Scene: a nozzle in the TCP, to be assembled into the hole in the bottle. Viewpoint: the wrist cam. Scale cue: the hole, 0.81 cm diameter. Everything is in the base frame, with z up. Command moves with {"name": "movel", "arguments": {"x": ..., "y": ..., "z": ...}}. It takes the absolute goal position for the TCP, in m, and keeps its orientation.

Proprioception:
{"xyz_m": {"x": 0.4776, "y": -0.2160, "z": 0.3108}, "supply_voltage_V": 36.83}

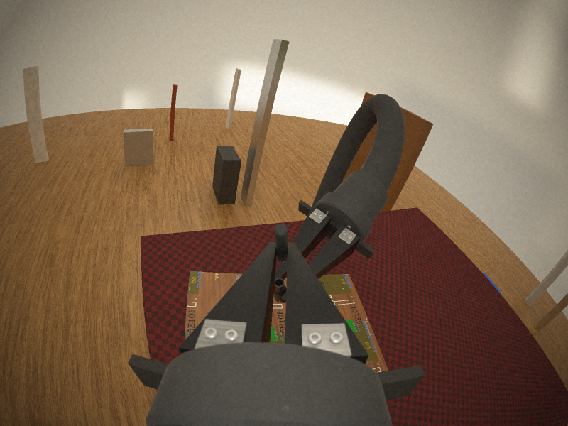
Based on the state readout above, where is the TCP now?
{"x": 0.4776, "y": -0.2160, "z": 0.3108}
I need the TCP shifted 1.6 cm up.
{"name": "movel", "arguments": {"x": 0.4776, "y": -0.2160, "z": 0.3268}}
